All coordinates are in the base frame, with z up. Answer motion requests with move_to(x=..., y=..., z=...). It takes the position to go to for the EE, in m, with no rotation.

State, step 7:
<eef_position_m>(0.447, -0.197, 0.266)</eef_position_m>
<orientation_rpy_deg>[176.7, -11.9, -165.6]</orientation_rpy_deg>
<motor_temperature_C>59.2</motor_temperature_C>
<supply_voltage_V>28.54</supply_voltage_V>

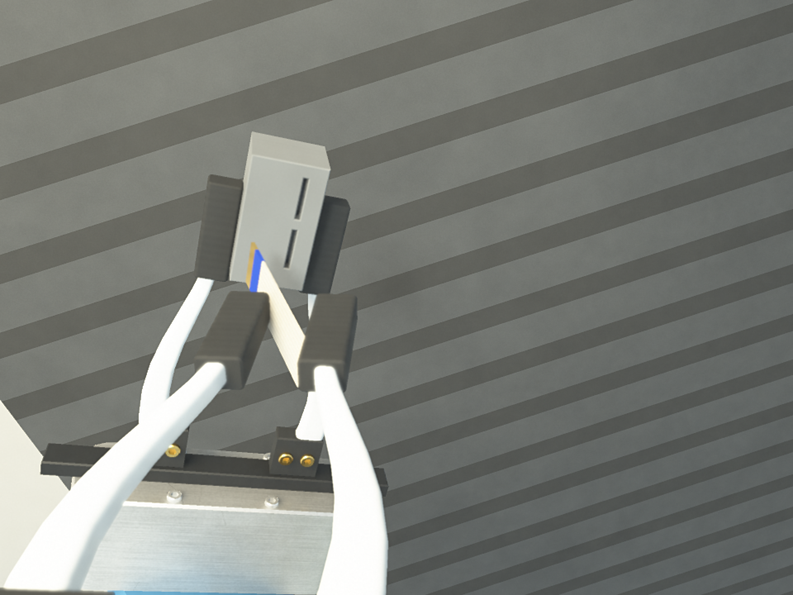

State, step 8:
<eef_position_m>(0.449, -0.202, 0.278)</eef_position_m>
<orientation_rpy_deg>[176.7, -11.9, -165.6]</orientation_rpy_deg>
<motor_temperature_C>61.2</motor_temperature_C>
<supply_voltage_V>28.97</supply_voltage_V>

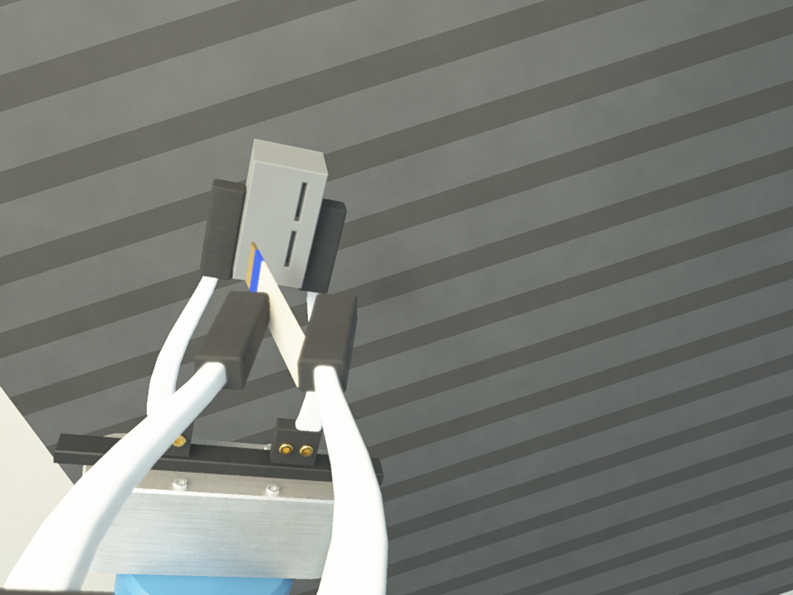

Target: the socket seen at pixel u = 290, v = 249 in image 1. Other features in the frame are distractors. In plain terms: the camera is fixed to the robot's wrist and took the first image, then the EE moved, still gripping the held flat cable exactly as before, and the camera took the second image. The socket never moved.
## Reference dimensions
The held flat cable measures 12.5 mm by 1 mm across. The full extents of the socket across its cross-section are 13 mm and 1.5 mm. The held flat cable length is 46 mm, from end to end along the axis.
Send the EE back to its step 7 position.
move_to(x=0.447, y=-0.197, z=0.266)
